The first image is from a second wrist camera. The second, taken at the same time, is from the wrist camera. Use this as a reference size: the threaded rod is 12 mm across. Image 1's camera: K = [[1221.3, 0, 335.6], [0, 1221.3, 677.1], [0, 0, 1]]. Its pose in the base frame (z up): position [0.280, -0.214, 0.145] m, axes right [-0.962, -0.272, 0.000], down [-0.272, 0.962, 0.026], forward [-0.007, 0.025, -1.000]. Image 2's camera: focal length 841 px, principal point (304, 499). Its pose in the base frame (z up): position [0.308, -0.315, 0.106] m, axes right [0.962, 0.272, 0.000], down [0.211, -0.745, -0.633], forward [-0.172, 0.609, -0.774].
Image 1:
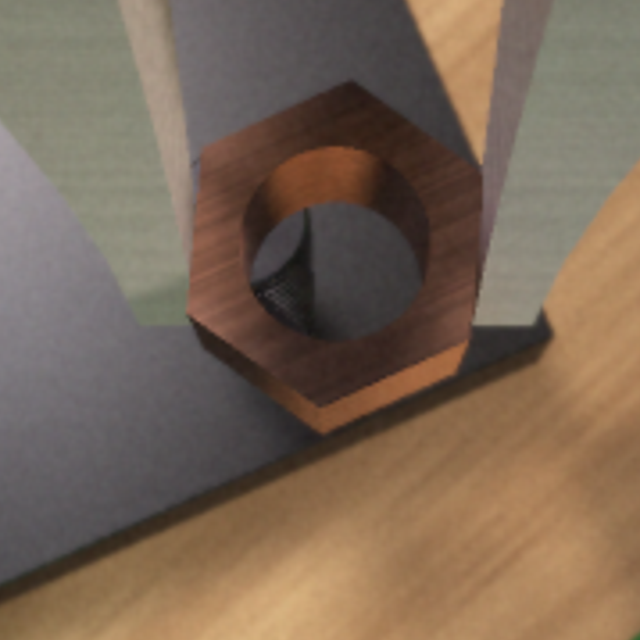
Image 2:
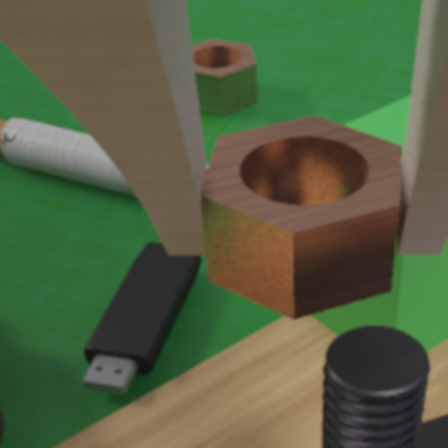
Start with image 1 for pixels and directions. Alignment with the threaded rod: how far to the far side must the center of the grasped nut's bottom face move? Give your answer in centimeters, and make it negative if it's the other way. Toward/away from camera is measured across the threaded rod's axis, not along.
0.9
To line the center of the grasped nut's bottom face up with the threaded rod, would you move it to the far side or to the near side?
far side
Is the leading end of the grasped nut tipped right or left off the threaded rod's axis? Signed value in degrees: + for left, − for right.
0
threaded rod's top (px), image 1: (238, 216)
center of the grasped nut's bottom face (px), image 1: (335, 288)
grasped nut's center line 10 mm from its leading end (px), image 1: (335, 245)
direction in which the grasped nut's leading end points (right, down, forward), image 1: [0.00, -0.03, 1.00]
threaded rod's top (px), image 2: (377, 357)
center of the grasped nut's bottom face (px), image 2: (304, 257)
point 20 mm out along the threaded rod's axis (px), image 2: (391, 189)
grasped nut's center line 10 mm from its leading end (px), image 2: (304, 171)
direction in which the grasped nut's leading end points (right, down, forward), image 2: [0.00, 0.63, 0.77]
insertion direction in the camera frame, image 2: [0.00, 0.63, 0.77]
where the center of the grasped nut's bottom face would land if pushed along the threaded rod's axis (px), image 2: (304, 310)
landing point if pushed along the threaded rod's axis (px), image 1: (335, 314)
